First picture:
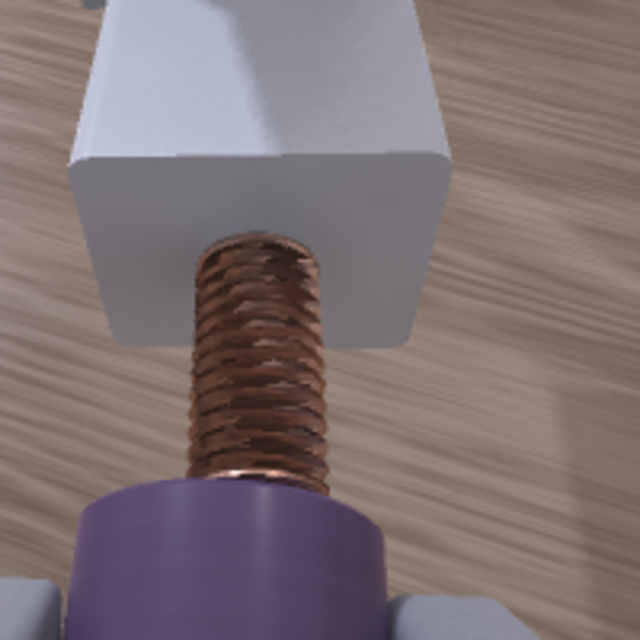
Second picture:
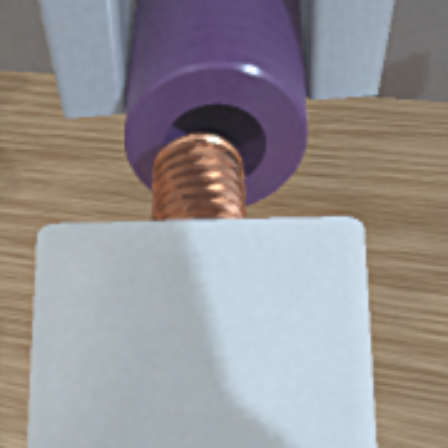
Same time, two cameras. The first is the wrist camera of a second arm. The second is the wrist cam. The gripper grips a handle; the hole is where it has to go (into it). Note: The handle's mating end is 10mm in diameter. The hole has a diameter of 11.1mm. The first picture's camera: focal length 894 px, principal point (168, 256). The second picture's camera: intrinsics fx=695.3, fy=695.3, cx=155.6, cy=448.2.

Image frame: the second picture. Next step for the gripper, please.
Move the handle 1.8 mm right and 0.7 mm to the near side. Then guide it straight in.
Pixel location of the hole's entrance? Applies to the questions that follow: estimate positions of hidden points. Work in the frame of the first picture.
(229, 532)
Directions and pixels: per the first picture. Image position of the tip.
(257, 504)
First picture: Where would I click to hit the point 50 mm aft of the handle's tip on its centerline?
(257, 12)
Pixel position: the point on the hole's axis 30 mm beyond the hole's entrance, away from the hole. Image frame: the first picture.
(244, 179)
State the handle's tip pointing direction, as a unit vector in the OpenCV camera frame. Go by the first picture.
[-0.06, 0.82, -0.57]
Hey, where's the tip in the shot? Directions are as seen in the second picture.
(198, 168)
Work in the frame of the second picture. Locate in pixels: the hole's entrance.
(214, 148)
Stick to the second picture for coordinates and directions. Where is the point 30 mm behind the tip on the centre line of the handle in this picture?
(198, 415)
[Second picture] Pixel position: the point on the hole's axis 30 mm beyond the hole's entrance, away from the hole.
(211, 390)
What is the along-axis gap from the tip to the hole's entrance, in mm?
2.2 mm
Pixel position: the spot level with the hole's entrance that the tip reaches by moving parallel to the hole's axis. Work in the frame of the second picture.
(198, 153)
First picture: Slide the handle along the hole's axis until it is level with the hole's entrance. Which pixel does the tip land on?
(256, 537)
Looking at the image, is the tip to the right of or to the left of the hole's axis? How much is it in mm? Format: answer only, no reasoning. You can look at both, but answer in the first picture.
Right, 1.8 mm
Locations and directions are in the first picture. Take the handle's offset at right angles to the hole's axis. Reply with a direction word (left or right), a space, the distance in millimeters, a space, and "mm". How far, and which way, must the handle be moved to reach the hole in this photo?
left 1.8 mm
